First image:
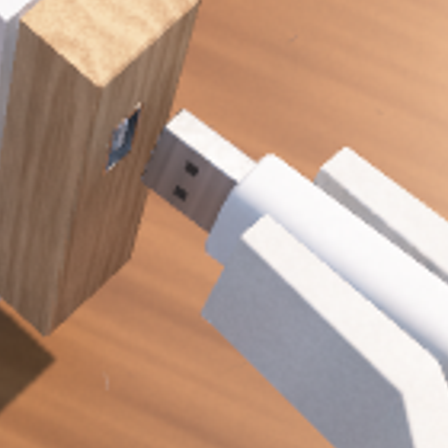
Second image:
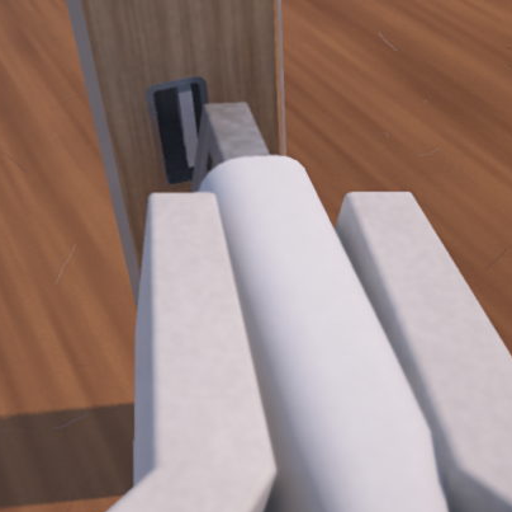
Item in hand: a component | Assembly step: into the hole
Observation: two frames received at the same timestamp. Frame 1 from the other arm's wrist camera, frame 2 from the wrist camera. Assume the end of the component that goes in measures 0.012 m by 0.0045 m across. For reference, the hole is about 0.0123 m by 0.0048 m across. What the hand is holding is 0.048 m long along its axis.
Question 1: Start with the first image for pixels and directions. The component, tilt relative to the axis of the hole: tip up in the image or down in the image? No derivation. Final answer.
Down

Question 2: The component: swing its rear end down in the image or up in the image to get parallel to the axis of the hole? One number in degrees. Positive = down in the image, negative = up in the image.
4

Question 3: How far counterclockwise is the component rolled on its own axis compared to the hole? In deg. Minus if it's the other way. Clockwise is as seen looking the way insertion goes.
-13

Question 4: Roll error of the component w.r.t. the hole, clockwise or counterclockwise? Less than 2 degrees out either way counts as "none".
Clockwise

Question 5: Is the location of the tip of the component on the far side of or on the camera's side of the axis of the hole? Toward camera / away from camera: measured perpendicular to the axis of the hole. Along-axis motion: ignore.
Far side

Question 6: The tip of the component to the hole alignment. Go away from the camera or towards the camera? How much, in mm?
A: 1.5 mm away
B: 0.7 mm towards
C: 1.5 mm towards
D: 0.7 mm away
C

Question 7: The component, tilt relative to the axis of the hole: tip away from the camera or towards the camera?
Towards

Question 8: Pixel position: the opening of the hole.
(122, 139)

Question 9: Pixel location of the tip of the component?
(160, 144)

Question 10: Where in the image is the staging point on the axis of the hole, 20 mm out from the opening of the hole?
(240, 242)

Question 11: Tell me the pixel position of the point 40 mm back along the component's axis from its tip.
(416, 338)

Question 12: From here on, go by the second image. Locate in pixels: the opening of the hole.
(182, 136)

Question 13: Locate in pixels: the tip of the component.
(216, 153)

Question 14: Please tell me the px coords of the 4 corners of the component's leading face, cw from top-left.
(202, 102), (247, 100), (229, 198), (188, 200)

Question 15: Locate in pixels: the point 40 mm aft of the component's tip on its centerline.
(334, 475)

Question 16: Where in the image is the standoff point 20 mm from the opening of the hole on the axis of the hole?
(206, 260)

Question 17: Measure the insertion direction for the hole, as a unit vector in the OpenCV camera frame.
[0.00, -0.73, 0.69]

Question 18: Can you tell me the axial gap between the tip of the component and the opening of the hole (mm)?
3.8 mm

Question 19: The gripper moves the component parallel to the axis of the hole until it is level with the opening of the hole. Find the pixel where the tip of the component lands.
(211, 132)

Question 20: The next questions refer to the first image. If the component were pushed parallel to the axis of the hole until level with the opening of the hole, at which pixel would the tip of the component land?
(138, 125)
